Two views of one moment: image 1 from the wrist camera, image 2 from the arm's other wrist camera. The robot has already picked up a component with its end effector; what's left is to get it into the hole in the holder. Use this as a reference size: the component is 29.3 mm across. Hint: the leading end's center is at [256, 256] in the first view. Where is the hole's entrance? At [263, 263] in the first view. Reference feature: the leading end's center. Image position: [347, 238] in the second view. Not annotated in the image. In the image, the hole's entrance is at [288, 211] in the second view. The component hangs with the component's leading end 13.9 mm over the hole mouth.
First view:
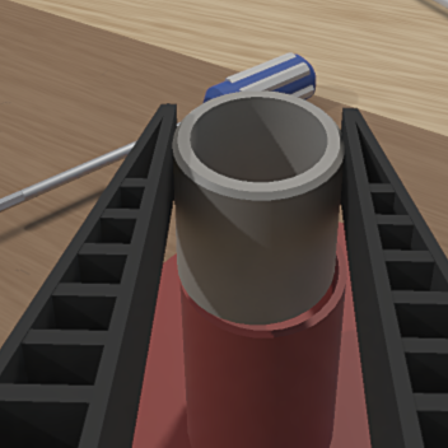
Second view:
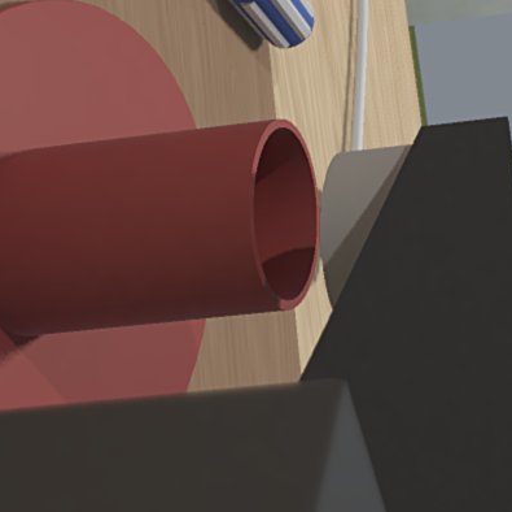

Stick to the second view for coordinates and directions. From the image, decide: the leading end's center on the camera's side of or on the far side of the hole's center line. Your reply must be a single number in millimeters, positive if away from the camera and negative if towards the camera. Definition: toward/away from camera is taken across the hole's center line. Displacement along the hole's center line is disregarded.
-10
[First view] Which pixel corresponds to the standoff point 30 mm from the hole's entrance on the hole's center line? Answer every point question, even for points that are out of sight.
[265, 148]
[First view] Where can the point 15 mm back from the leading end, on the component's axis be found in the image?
[257, 193]
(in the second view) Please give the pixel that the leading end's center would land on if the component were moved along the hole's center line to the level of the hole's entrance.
[269, 246]
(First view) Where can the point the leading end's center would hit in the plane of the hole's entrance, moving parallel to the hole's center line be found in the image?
[255, 309]
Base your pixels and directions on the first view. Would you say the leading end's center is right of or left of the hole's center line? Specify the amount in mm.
1 mm left
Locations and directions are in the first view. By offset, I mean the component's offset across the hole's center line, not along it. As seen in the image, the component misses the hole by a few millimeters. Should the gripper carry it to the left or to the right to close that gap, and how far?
To the right, 1 mm
